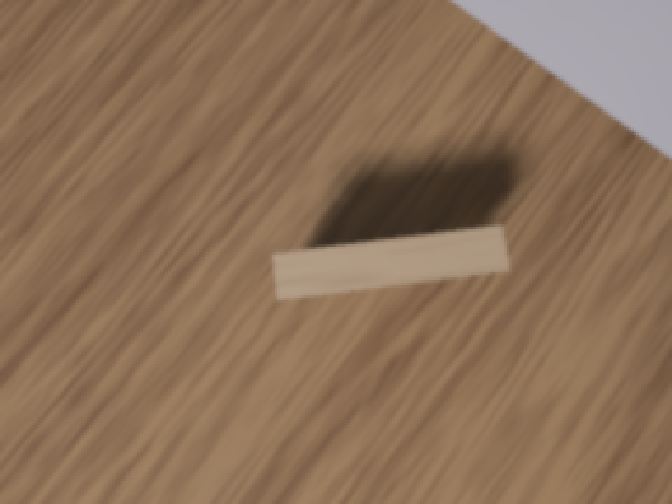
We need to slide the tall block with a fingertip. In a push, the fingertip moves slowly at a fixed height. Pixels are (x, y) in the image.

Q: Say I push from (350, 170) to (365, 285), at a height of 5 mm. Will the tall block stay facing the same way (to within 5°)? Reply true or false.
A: false
